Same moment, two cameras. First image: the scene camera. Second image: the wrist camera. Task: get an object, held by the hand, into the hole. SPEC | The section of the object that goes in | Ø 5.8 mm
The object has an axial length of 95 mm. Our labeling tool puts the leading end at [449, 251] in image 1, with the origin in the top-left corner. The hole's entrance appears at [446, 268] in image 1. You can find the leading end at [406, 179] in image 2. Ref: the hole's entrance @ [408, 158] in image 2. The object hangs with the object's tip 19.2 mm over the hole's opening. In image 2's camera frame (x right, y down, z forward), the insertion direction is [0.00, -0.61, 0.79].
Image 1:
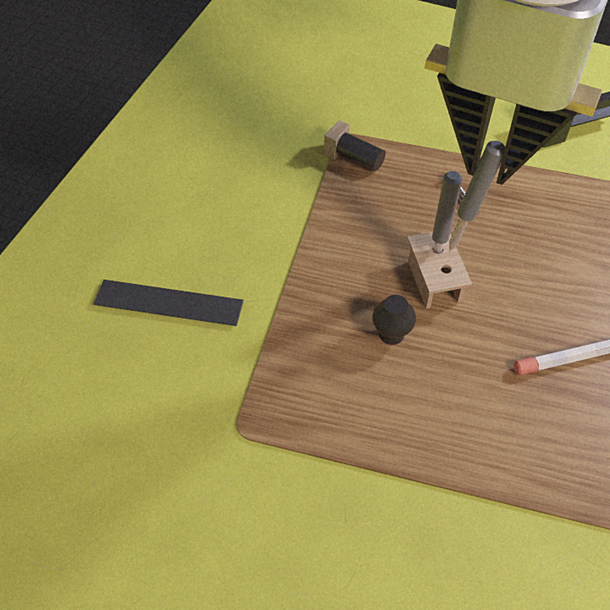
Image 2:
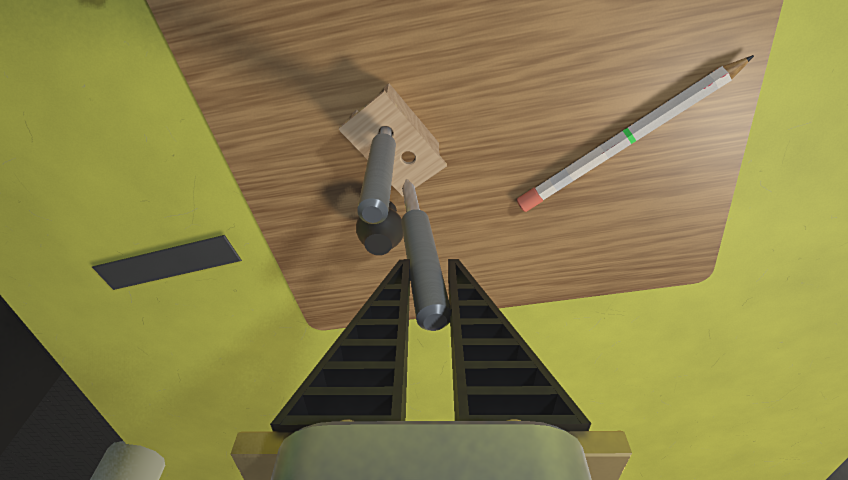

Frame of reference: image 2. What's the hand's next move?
Swing the object's tail end 7° to the left and 3° away from the viewer, pivoting on its leading end. Shift the object 1.2 mm toward the viewer. Then slide it straight in.
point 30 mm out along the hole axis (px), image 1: [452, 239]
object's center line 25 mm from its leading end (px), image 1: [460, 226]
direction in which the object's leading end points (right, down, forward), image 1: [-0.13, 0.56, 0.81]
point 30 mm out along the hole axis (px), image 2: [405, 189]
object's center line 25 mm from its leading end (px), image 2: [412, 206]
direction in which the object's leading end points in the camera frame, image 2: [-0.12, -0.57, 0.81]
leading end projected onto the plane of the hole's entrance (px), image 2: [408, 160]
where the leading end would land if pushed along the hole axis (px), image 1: [445, 270]
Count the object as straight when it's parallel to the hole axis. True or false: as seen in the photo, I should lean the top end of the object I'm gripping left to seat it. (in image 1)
True
